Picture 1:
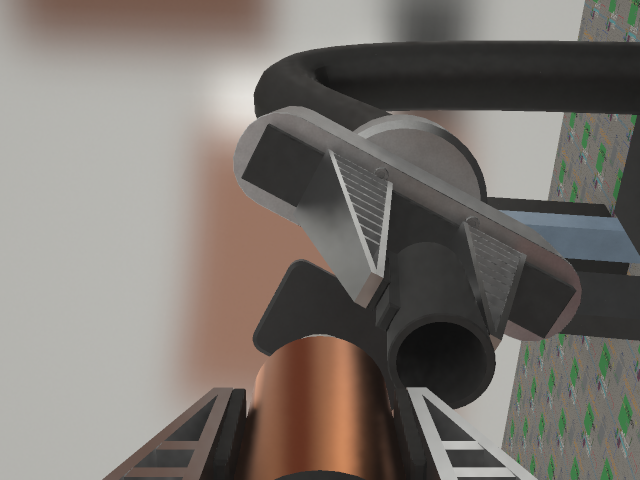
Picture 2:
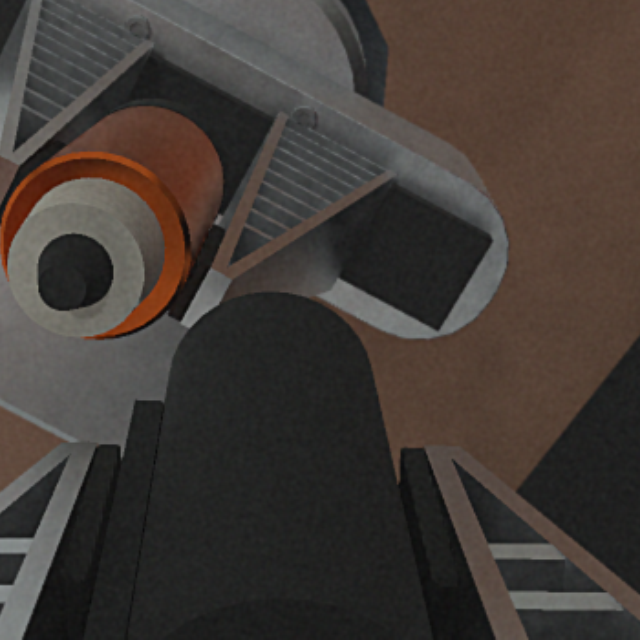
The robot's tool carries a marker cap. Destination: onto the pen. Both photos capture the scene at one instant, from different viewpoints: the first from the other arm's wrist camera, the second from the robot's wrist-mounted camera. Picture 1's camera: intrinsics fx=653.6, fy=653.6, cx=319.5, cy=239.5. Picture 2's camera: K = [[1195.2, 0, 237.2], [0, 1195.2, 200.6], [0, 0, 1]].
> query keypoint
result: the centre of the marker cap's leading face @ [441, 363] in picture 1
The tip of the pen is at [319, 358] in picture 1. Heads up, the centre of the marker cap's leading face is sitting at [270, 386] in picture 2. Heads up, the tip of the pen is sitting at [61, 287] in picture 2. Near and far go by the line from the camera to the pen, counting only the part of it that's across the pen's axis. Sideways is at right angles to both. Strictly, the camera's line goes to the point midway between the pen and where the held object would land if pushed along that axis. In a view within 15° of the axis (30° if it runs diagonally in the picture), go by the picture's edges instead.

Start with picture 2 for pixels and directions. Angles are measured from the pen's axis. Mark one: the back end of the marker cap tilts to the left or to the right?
right

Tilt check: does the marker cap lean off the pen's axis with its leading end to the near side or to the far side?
near side

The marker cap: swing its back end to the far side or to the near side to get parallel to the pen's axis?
near side

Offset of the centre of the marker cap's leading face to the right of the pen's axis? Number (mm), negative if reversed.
+22.1

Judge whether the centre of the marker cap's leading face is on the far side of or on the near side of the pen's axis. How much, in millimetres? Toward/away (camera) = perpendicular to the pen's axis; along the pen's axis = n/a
far side, 0.1 mm

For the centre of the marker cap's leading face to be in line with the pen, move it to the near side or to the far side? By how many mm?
near side, 0.1 mm
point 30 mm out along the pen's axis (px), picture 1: [319, 302]
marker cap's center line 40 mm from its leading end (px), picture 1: [427, 289]
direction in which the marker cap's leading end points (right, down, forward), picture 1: [-0.10, 0.26, -0.96]
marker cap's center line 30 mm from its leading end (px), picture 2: [276, 567]
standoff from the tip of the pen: 1.1 mm
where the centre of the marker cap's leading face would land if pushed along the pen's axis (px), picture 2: [271, 382]
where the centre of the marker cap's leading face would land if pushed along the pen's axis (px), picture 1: [442, 366]
